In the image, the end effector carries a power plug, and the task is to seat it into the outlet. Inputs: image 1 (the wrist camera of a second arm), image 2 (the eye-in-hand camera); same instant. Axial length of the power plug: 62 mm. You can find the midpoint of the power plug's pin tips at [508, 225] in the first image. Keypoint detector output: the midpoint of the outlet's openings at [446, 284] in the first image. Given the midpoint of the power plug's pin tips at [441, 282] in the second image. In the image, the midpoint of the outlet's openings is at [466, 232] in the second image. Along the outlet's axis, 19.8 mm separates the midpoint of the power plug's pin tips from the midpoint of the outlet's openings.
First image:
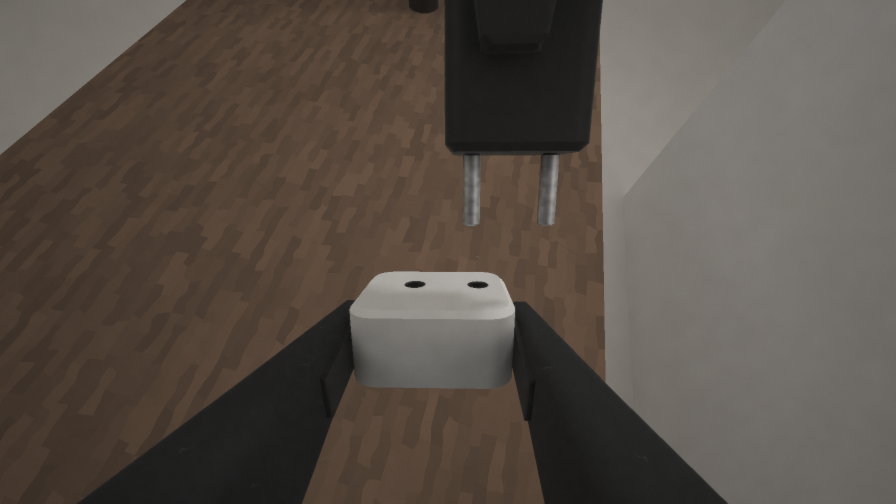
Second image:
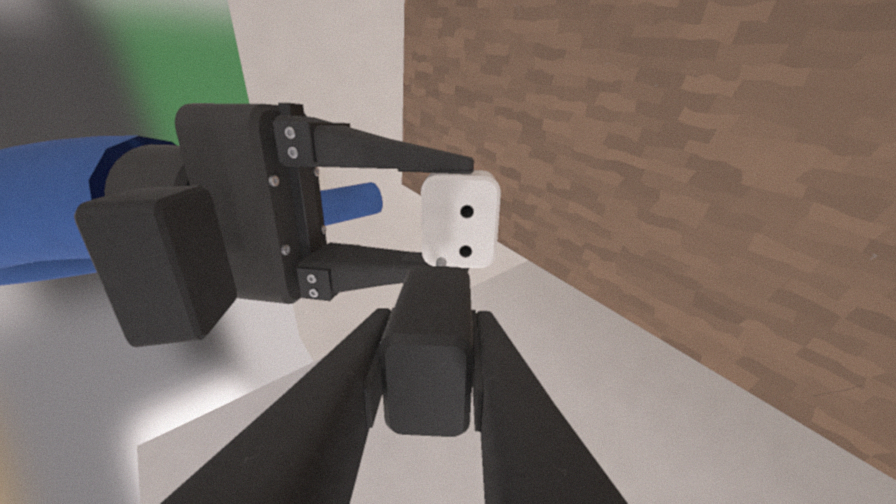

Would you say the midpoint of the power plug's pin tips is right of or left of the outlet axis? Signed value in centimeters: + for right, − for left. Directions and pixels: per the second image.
-0.94
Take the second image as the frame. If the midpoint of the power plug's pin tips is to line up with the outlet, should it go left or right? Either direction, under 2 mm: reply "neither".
right
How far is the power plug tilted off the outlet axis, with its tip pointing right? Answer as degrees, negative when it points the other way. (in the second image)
0.0
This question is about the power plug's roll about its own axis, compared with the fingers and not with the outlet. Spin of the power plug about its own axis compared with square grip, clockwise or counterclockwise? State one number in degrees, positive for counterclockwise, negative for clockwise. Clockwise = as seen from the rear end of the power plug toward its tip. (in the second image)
0.0
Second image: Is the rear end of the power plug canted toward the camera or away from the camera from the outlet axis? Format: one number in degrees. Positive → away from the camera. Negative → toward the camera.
0.0
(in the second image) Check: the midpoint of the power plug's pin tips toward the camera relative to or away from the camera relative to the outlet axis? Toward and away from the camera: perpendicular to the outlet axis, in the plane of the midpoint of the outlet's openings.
away
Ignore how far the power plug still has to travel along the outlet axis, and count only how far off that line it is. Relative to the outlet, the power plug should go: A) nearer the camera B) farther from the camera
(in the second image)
A
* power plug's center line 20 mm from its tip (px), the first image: [511, 143]
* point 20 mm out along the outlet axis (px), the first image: [446, 218]
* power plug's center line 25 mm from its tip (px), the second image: [436, 314]
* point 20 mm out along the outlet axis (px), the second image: [466, 247]
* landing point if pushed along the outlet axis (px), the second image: [443, 264]
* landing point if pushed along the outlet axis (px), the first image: [505, 297]
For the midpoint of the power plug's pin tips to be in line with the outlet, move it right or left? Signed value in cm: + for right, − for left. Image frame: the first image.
-1.68
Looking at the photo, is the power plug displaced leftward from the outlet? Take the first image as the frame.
No
